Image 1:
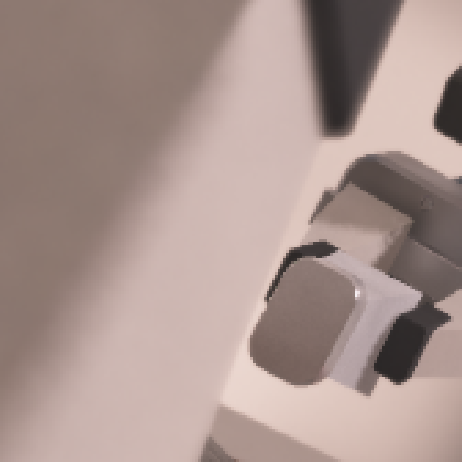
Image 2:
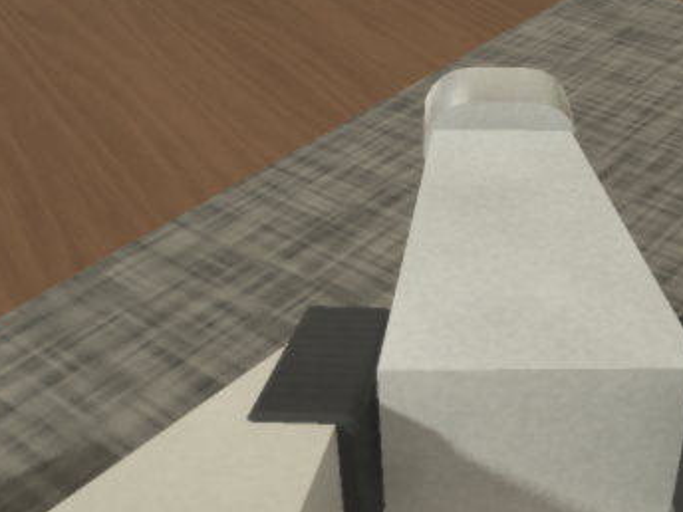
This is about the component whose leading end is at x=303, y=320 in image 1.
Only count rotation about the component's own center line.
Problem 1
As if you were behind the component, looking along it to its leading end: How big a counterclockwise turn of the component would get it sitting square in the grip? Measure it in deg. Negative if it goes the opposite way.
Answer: 3
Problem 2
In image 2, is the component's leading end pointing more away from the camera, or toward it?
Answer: Away
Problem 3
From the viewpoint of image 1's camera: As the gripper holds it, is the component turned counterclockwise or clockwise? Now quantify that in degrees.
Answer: Counterclockwise, 3 degrees
